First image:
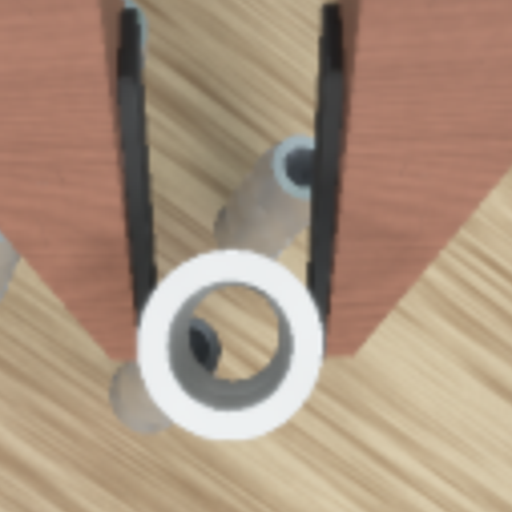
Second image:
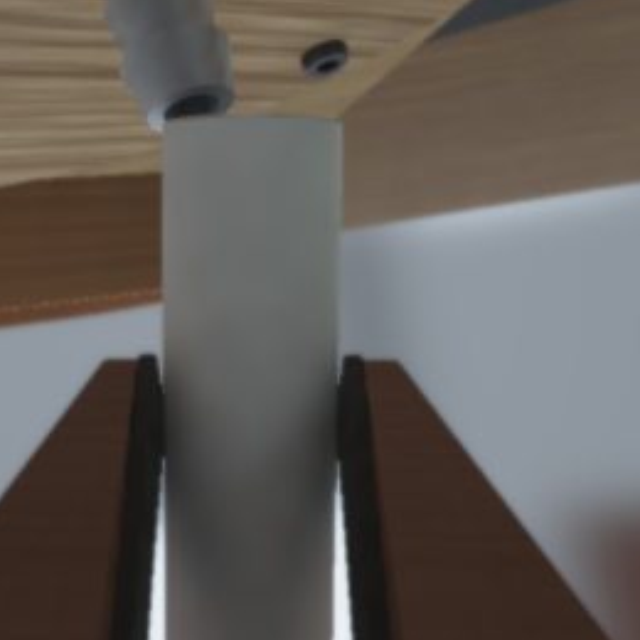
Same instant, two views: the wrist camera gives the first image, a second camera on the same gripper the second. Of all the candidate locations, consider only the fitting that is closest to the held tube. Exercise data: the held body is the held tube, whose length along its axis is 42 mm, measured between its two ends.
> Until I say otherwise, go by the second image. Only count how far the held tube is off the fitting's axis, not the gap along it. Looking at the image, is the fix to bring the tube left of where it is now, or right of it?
The fix is to bring it left.
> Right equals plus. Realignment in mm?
-3.8 mm
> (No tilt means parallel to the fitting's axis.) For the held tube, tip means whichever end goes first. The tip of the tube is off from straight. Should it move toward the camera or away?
away
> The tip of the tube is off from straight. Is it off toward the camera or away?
toward
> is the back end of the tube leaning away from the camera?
yes
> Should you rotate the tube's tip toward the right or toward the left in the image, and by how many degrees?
Toward the left, 18°
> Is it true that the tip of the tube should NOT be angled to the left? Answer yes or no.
no
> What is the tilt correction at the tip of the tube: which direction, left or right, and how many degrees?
Left, 18°
